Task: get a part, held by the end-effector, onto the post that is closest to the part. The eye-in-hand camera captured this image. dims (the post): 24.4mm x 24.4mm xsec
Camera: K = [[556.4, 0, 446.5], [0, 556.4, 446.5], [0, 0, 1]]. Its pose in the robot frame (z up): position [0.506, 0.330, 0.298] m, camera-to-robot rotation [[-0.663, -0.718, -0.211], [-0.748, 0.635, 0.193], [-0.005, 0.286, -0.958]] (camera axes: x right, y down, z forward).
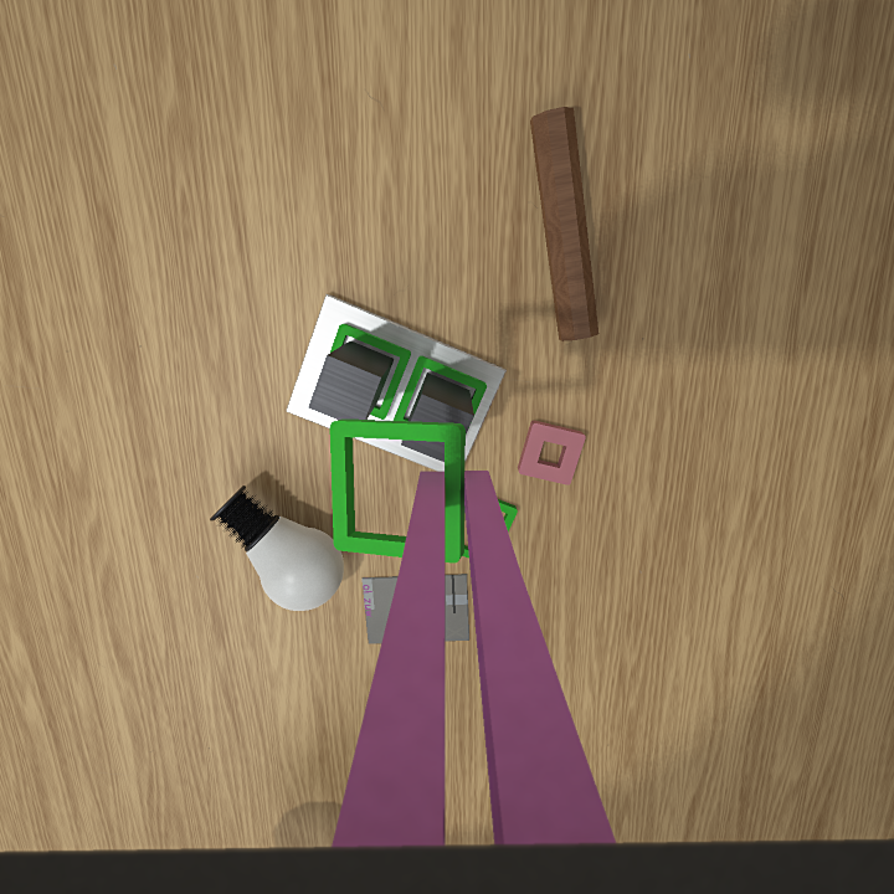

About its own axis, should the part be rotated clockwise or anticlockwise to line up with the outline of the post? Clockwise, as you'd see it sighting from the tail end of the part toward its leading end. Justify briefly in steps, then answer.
Across its leading end, its midline runs from (399, 420) to (401, 550)
Matched to the post, that would run from (425, 427) to (377, 542)
So it's rolled about 24° anticlockwise
Answer: Clockwise
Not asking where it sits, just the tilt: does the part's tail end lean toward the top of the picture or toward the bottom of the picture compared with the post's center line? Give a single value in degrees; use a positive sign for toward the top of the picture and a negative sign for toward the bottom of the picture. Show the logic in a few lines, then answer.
Leading end at (400, 486)
10 mm back along its center line: (387, 495)
If it were straight, that would be at (397, 499)
The difference has a component of 3.9 px toward the top of the picture
At about 3.41 px/mm, that's 3.9 / 3.41 = 1.1 mm
Its tail end leans asin(1.1 / 10) = 6° that way, so its leading end points toward the bottom of the picture
Answer: 6
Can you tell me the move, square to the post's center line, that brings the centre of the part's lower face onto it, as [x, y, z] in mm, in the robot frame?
[-9.3, -3.7, 0.0]
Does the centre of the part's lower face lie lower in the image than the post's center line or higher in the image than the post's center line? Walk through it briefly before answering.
Leading end at (400, 486), post at (437, 430)
Gap along the axis ≈ 80.6 mm
Pushed straight on, it lands at (416, 420)
Its miss has a component of 10.2 px toward the top of the picture
Scale that way ≈ 2.25 px/mm
Offset = 10.2 / 2.25 = 4.5 mm
Answer: Higher
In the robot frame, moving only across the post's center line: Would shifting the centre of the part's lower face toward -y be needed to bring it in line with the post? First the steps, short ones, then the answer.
Move to the right ≈ 8.9 mm, along [-0.66, -0.75, 0.00]
Move toward the bottom of the picture ≈ 4.5 mm, along [-0.75, 0.66, 0.00]
y: 8.9 × -0.75 + 4.5 × 0.66 = -3.7 mm
Answer: Yes
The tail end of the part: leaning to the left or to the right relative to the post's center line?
Left
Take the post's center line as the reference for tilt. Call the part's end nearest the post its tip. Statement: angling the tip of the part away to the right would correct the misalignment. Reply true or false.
false
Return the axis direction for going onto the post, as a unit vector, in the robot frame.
[0.00, 0.00, -1.00]
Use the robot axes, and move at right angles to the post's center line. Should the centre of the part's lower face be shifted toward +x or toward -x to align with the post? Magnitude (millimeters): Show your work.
Move to the right ≈ 8.9 mm, along [-0.66, -0.75, 0.00]
Move toward the bottom of the picture ≈ 4.5 mm, along [-0.75, 0.66, 0.00]
x: 8.9 × -0.66 + 4.5 × -0.75 = -9.2 mm
Answer: -x, 9.2 mm
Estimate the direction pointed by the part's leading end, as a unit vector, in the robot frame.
[-0.27, -0.13, -0.95]
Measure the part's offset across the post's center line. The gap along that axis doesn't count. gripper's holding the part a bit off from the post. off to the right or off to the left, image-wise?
to the left
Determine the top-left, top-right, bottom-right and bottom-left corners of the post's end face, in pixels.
(421, 394), (474, 415), (452, 465), (400, 445)
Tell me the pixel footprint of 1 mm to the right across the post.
2.3
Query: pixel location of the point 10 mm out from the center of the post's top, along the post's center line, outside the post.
(436, 436)
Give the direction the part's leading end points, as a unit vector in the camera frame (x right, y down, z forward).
[0.28, -0.16, 0.95]
